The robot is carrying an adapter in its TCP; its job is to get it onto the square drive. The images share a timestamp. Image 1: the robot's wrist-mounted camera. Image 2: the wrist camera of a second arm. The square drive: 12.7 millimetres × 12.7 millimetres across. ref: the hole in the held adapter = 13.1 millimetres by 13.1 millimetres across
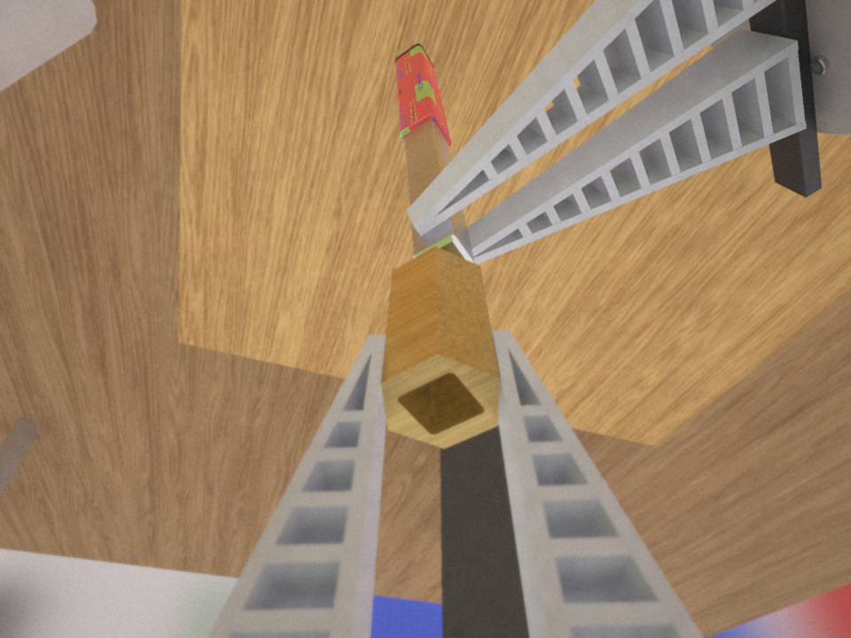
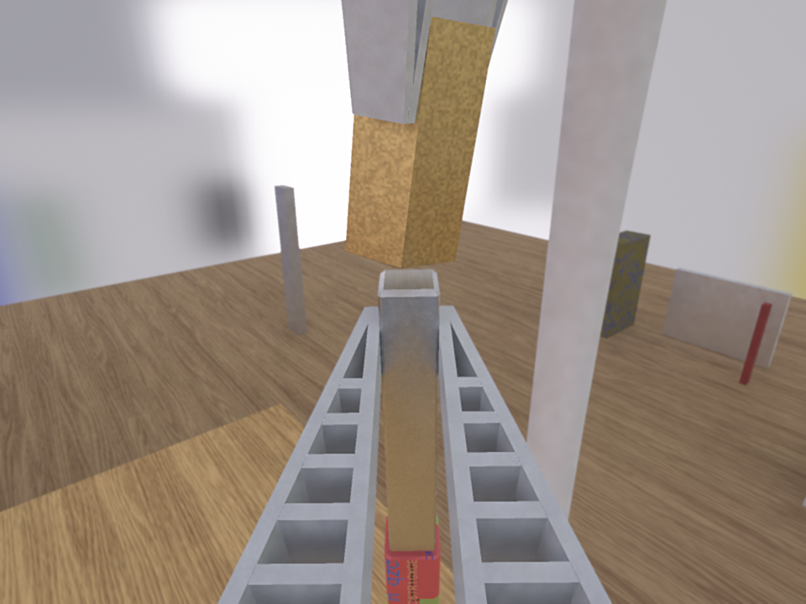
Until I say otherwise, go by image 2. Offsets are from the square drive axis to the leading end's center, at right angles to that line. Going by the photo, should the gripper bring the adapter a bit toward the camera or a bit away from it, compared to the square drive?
A bit toward the camera, 4.1 mm.
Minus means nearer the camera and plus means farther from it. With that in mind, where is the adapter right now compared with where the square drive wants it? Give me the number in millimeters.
+4.1 mm
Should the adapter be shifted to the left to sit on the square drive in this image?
No
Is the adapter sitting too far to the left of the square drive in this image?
Yes
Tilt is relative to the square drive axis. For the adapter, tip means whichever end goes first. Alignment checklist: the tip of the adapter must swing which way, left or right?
right
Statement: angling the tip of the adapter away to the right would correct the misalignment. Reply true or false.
true
